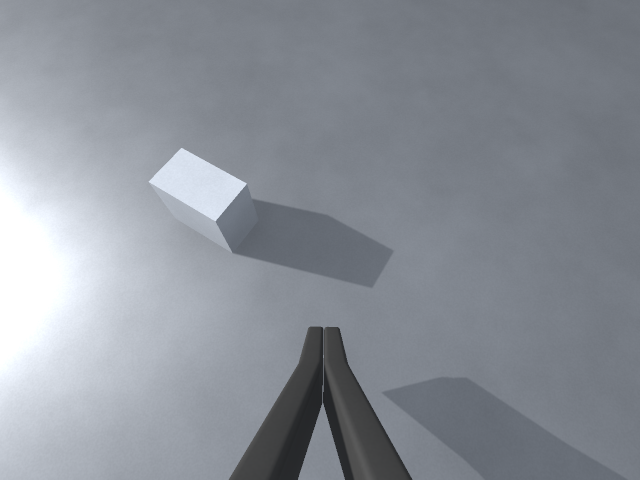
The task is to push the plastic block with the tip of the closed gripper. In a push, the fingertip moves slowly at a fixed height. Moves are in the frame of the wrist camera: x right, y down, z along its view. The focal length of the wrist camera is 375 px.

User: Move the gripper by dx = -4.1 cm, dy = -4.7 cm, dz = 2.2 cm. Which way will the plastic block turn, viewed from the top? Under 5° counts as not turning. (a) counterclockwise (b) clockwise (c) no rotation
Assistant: c

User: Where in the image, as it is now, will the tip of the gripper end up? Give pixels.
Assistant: (225, 221)

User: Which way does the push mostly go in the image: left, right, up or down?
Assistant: up

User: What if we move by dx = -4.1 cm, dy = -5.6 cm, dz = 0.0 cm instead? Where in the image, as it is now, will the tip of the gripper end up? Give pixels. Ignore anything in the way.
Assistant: (209, 191)

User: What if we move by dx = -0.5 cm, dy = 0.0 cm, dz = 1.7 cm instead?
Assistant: (309, 335)
